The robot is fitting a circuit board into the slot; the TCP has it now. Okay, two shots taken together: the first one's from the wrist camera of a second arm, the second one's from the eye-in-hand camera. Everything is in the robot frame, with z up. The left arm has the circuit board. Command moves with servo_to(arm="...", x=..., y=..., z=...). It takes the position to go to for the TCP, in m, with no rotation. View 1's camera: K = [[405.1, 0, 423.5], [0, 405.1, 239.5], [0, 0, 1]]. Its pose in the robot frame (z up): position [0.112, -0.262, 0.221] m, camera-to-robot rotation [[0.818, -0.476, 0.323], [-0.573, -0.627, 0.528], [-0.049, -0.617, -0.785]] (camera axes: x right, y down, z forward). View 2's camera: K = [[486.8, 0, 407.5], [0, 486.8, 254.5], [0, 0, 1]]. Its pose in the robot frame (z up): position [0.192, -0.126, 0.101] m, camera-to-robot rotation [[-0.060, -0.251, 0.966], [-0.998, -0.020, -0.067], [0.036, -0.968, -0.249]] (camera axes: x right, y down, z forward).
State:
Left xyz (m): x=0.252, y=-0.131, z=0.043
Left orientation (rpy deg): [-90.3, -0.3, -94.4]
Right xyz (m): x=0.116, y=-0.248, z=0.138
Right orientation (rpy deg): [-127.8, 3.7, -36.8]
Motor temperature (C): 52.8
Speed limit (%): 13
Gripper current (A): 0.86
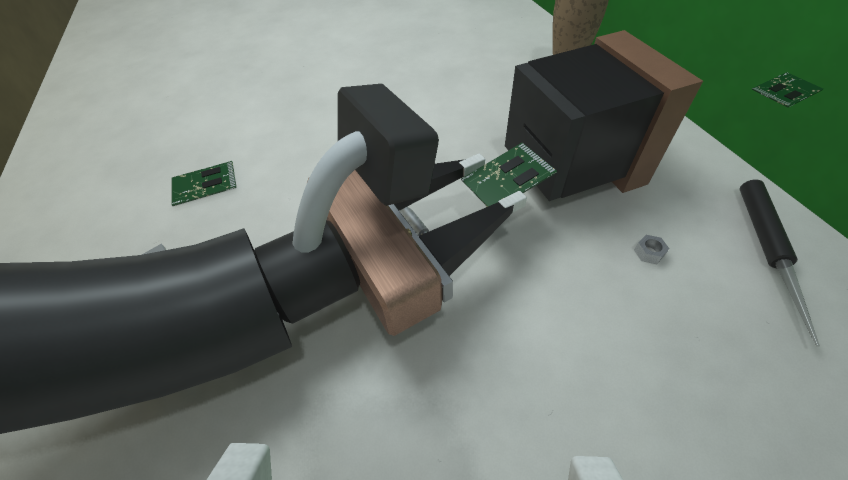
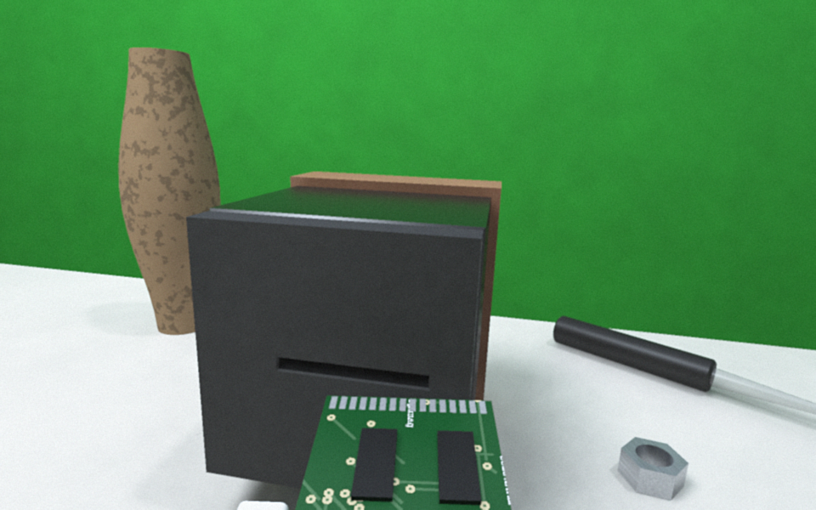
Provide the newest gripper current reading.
0.86 A
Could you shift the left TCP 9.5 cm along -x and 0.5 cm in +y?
servo_to(arm="left", x=0.157, y=-0.126, z=0.043)
